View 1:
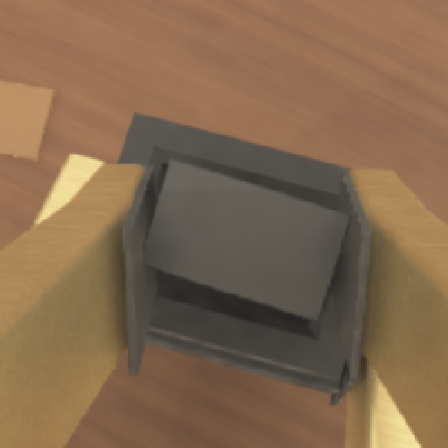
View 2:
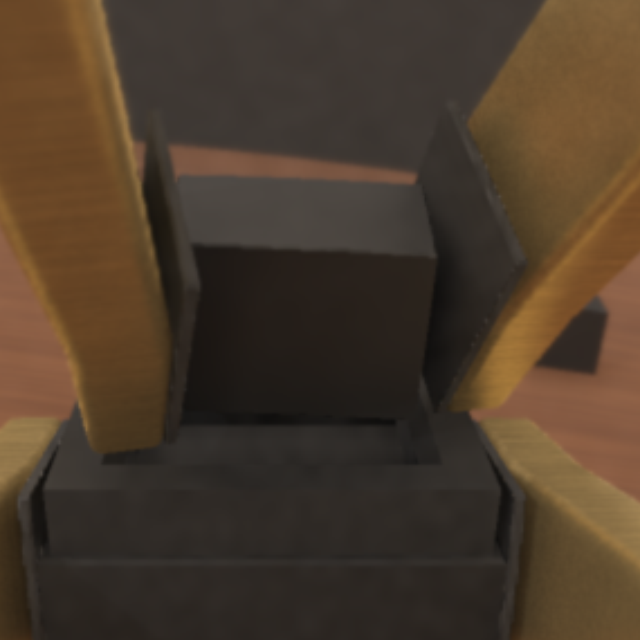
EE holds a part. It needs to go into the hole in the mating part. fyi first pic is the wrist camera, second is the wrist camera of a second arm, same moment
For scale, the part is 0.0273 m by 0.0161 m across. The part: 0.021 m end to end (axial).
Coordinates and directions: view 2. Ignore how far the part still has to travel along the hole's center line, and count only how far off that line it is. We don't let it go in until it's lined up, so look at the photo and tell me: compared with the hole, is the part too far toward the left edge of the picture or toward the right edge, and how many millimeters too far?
Toward the right edge, 3 mm

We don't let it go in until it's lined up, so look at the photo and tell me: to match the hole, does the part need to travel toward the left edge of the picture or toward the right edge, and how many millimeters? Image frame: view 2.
Toward the left edge, 3 mm

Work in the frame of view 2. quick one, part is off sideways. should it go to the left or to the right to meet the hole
to the left

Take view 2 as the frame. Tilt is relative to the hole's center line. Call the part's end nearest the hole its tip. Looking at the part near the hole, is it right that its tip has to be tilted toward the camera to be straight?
Yes

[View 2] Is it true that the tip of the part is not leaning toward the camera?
Yes

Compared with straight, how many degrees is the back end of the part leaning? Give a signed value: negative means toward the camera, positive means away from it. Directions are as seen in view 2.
-13.4°

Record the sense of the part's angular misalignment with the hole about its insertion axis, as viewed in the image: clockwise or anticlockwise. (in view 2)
clockwise

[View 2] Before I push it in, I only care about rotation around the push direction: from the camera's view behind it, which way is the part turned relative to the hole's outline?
Clockwise

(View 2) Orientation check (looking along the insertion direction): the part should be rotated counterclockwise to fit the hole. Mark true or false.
True

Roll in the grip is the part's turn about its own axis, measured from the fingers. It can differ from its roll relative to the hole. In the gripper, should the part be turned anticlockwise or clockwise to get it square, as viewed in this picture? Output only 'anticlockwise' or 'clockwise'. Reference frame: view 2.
anticlockwise
